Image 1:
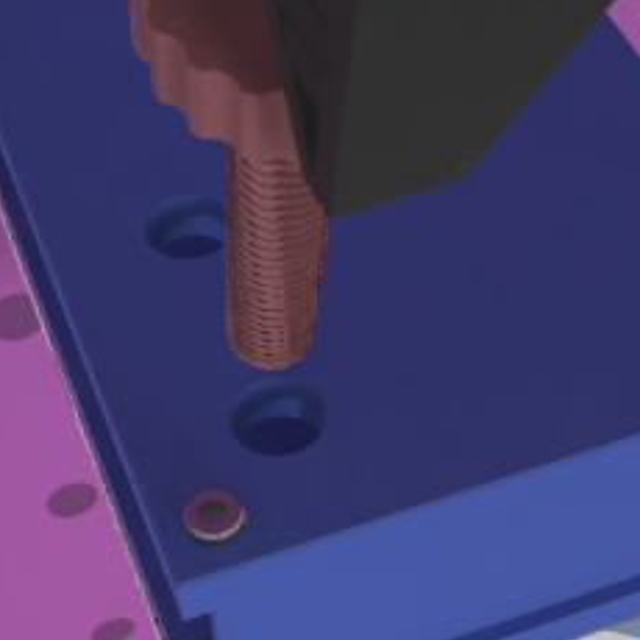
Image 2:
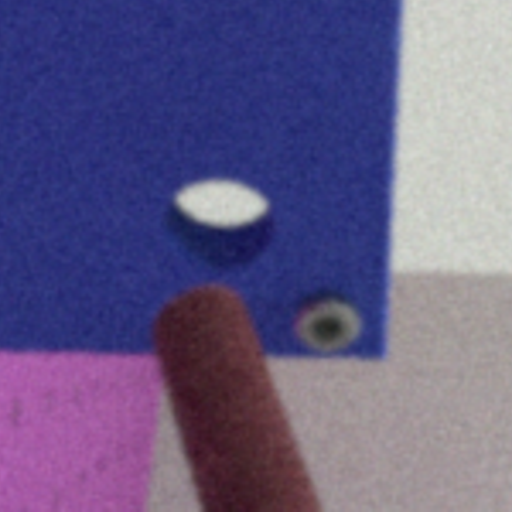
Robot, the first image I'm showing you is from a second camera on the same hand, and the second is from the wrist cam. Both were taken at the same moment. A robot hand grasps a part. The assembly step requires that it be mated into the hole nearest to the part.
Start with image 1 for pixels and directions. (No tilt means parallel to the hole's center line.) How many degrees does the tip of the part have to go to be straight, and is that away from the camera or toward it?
19°, toward the camera
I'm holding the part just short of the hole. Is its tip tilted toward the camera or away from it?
Away from the camera.
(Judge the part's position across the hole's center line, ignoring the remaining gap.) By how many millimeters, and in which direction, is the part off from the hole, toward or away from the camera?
1 mm away from the camera
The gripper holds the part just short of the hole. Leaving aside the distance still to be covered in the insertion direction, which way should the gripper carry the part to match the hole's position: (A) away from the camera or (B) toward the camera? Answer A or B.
B
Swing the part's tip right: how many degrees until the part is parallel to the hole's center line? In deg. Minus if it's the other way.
4
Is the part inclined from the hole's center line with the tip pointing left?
yes
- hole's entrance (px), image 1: [277, 416]
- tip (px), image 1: [269, 330]
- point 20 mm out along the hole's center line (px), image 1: [266, 264]
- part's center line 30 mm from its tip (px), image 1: [283, 150]
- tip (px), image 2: [197, 320]
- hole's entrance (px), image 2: [219, 226]
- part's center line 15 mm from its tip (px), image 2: [250, 477]
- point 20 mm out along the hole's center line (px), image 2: [200, 414]
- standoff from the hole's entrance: 11 mm
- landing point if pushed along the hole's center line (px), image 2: [208, 225]
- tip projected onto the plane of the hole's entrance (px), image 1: [275, 409]
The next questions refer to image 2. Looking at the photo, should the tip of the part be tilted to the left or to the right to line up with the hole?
To the right.
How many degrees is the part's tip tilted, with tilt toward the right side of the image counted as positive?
-19°
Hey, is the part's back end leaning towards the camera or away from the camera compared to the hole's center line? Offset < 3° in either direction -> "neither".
neither
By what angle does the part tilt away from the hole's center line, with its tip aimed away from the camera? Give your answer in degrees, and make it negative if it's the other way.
0
